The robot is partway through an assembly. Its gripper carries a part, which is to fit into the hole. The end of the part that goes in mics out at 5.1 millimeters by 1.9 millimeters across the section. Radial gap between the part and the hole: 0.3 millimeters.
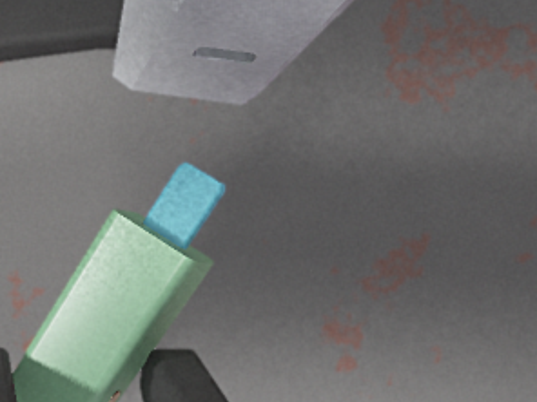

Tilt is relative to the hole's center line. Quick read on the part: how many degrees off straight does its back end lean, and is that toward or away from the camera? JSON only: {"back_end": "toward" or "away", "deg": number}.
{"back_end": "away", "deg": 18.7}
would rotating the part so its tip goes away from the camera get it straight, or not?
yes
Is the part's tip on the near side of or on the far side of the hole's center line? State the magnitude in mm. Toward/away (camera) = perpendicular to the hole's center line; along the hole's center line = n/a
Near side, 2.5 mm
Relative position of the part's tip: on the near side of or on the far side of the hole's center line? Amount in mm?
Near side, 2.5 mm
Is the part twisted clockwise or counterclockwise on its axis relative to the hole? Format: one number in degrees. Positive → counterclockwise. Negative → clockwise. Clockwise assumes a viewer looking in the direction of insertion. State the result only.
26.2
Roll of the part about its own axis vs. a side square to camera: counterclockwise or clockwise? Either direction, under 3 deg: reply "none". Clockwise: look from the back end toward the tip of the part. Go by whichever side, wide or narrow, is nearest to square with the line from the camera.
Counterclockwise
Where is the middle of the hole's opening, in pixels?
[224, 55]
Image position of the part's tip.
[205, 173]
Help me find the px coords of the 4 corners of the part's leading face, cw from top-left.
[183, 161], [188, 163], [226, 185], [222, 184]
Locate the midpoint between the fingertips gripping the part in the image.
[73, 370]
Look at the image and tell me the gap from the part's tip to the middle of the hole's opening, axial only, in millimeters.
12.4 mm
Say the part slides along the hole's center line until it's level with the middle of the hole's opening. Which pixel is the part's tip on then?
[226, 45]
